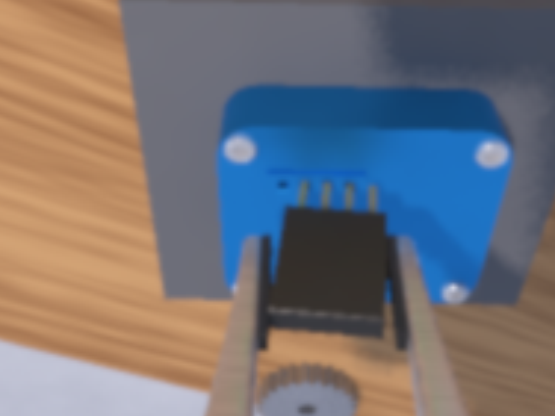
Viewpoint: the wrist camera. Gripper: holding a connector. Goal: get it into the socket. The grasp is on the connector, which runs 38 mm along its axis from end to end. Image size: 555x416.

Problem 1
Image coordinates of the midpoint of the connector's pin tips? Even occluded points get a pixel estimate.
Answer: [338, 186]

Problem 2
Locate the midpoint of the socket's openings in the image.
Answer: [316, 186]

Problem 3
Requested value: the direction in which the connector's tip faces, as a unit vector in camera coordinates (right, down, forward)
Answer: [0.10, -0.65, 0.75]

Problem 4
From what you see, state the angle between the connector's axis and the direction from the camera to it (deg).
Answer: 42°

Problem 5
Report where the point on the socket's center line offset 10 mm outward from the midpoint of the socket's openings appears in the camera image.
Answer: [317, 217]

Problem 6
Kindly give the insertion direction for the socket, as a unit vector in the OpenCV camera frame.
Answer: [0.00, -0.65, 0.76]

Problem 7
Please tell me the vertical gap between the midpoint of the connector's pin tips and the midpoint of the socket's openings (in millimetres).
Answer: 1.9 mm

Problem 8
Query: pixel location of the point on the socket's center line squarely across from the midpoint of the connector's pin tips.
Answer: [316, 191]

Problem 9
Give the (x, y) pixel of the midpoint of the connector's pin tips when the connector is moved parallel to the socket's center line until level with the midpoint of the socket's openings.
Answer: [338, 180]

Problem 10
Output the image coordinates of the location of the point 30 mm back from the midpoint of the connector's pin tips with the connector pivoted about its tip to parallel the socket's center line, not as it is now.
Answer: [345, 291]

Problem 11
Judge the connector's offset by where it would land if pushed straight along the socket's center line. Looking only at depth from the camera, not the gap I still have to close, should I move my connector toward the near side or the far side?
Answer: Toward the far side.

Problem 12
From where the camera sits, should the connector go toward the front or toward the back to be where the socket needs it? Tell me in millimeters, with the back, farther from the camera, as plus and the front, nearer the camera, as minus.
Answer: +1.5 mm
